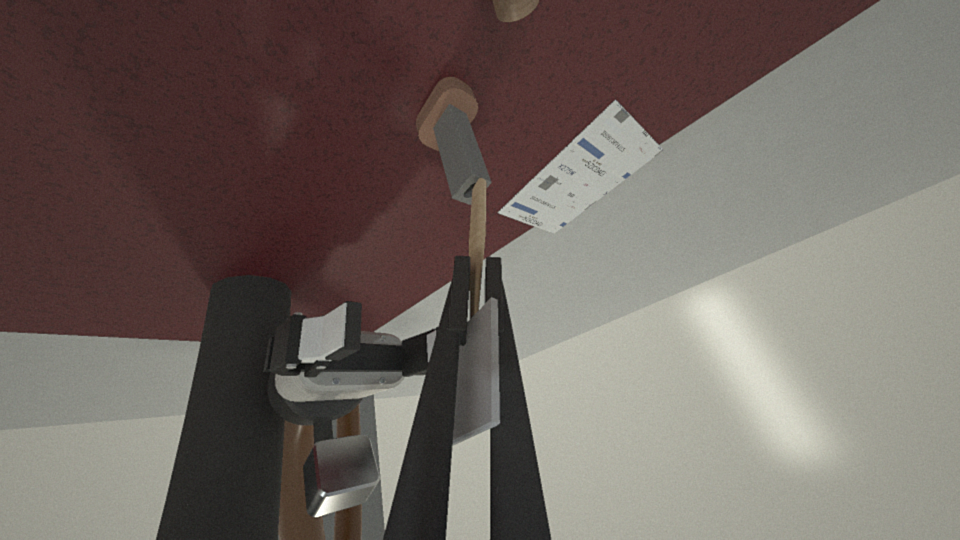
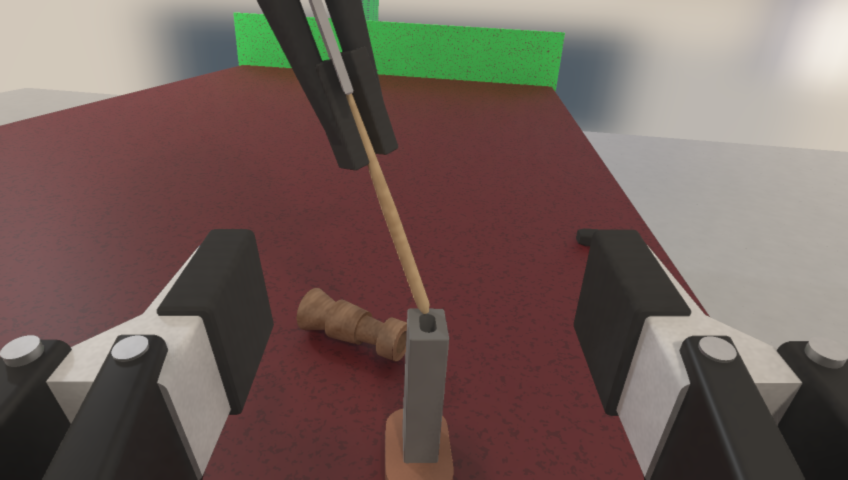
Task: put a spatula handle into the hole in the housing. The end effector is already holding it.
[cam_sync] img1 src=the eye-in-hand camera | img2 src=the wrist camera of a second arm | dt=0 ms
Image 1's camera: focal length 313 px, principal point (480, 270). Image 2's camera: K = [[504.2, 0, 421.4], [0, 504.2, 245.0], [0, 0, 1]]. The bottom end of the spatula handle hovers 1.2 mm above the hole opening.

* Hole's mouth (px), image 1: (471, 190)
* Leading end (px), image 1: (479, 182)
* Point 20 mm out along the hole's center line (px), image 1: (480, 217)
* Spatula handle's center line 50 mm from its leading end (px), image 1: (476, 245)
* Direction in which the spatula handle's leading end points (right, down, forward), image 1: [0.02, -0.75, 0.66]
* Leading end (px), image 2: (424, 309)
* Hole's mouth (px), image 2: (427, 323)
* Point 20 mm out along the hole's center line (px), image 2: (430, 277)
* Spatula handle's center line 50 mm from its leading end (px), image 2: (384, 195)
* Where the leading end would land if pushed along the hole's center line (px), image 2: (424, 311)
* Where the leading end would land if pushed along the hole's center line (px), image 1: (478, 181)
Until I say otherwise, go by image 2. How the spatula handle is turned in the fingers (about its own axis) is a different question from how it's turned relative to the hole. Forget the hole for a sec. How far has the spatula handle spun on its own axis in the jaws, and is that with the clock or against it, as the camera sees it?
27 degrees with the clock
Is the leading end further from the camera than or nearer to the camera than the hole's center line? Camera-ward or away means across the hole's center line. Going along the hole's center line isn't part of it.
Further
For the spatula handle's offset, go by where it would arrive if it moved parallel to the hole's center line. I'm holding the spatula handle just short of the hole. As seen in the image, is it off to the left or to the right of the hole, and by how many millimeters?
To the left, 2 mm
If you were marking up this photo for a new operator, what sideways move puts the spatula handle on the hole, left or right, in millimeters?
Right, 2 mm
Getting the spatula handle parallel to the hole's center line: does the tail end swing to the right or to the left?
Right
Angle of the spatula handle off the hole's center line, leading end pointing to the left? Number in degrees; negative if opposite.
-19
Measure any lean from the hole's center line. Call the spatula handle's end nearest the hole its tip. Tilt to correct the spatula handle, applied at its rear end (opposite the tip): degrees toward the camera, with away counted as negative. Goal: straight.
-2°
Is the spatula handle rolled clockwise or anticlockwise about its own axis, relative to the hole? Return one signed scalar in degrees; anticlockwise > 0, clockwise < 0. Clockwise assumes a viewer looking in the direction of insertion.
9
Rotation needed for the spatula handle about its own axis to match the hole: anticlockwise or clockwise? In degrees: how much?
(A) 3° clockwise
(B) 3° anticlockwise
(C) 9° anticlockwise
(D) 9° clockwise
D
